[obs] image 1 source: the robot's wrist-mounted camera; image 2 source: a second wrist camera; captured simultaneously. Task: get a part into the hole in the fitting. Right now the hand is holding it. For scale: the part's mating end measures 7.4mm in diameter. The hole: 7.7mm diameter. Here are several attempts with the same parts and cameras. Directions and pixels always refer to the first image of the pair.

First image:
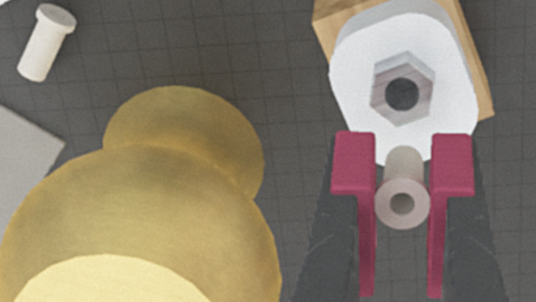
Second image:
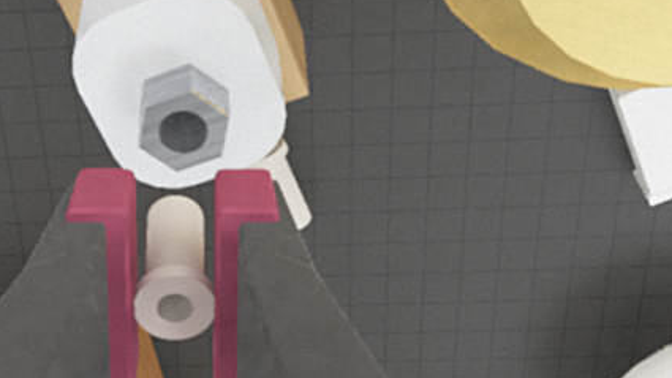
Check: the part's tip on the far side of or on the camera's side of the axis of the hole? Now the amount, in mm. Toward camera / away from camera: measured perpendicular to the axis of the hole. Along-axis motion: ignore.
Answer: far side, 4.5 mm
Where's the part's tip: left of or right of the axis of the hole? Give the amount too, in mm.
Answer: right, 0.8 mm
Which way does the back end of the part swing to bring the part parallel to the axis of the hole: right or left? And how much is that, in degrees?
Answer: right, 0.5°
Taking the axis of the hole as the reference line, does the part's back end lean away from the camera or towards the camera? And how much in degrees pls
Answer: away, 1.4°

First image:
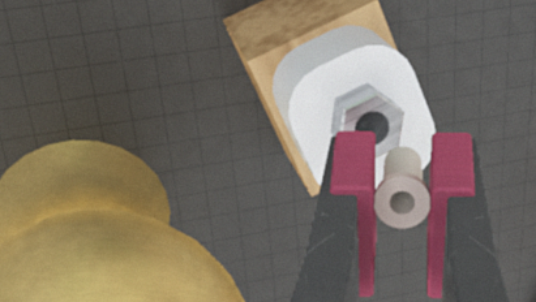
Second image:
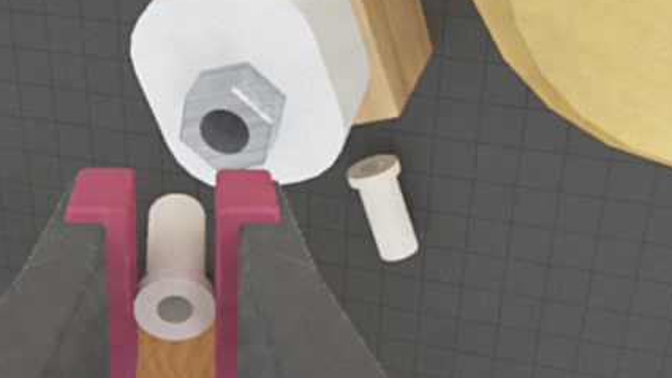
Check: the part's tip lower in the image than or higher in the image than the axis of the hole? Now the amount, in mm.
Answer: 0.0 mm
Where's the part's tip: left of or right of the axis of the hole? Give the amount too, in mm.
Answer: 0.0 mm
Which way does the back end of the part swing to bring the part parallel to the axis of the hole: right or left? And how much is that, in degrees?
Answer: right, 17.8°
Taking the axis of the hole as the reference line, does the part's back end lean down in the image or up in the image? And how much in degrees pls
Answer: 0.0°

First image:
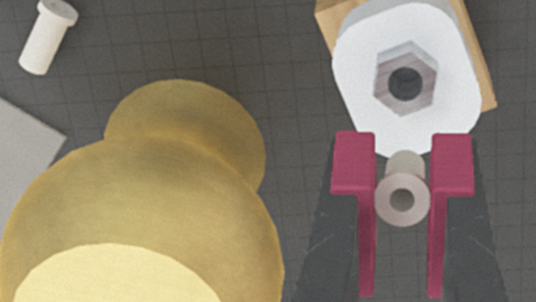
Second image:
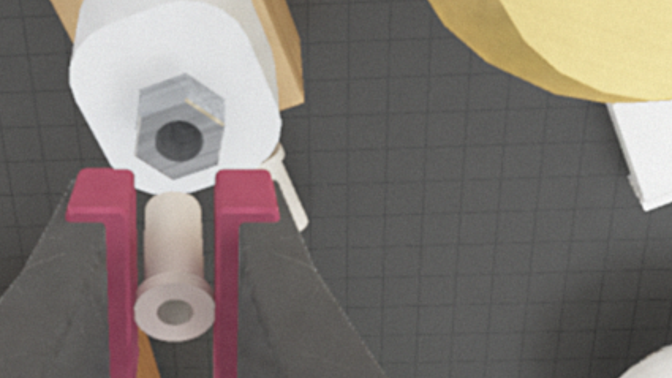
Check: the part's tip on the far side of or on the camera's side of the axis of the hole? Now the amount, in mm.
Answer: far side, 7.9 mm
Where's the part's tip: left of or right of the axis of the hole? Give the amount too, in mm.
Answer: right, 0.3 mm
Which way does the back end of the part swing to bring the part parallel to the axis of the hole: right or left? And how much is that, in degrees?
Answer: right, 1.7°
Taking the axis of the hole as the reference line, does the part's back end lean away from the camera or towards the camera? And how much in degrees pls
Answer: towards, 3.7°
